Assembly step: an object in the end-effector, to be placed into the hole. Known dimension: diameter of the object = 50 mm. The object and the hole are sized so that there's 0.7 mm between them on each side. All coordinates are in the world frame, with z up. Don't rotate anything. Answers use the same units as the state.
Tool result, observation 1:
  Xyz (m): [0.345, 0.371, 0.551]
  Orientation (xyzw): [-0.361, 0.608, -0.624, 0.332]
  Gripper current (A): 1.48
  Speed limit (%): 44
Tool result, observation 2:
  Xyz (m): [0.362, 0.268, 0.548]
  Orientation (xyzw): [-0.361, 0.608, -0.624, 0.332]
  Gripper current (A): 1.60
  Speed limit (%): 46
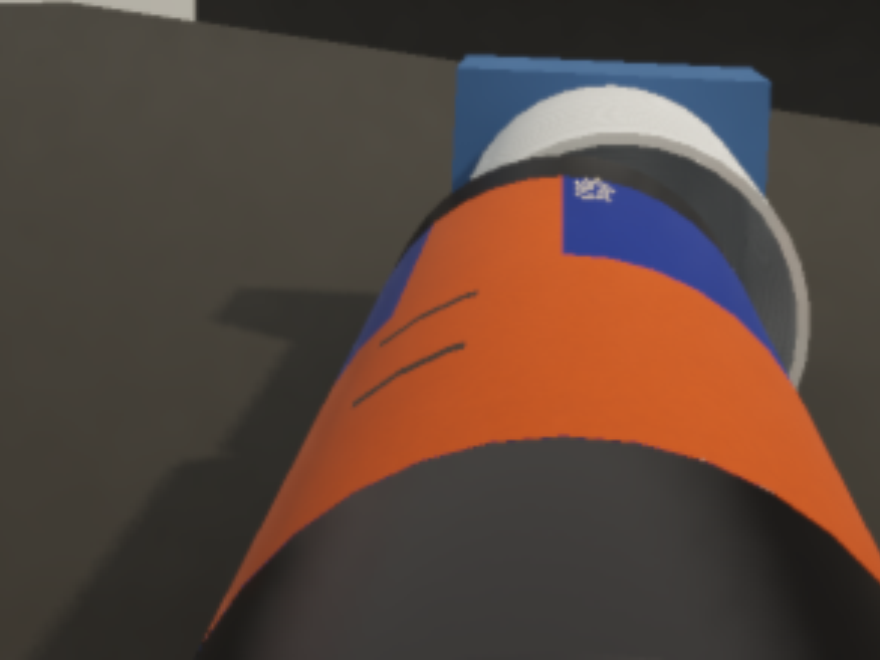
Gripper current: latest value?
1.60 A
